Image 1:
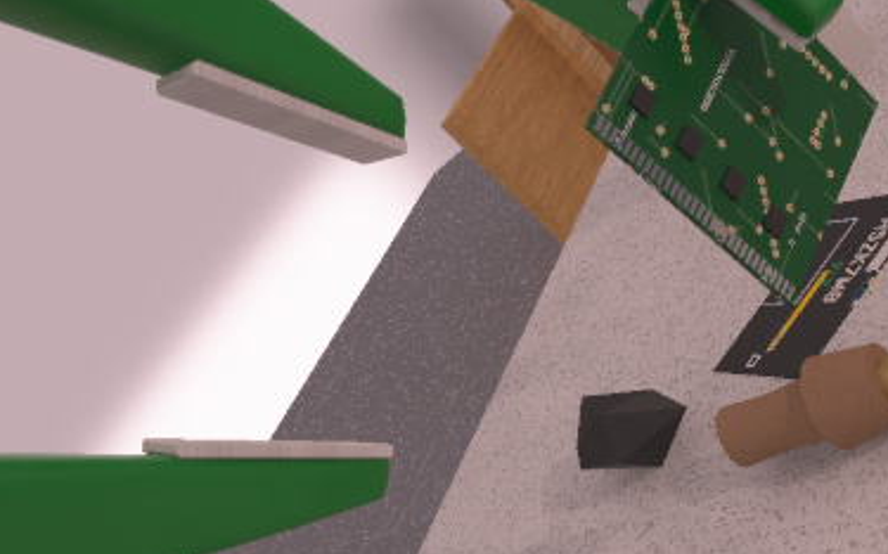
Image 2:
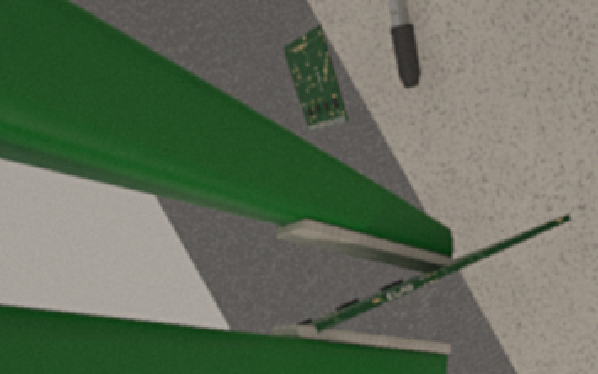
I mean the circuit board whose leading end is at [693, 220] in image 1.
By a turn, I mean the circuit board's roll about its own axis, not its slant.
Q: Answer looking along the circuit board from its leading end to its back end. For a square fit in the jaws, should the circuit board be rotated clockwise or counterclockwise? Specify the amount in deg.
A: counterclockwise, 28 degrees
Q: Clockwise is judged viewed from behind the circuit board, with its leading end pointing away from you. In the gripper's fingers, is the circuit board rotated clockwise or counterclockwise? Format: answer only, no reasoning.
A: counterclockwise
